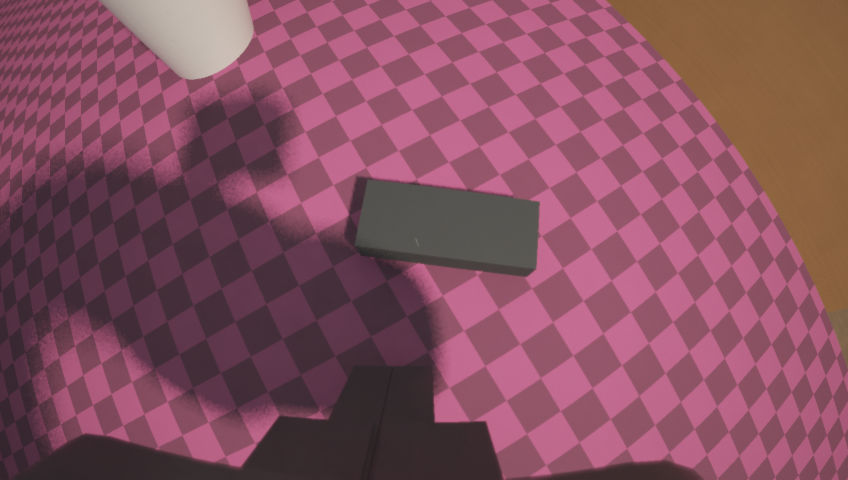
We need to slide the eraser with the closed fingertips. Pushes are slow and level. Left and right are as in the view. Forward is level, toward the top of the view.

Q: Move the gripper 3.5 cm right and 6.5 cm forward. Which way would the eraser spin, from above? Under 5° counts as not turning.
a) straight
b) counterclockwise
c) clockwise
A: b
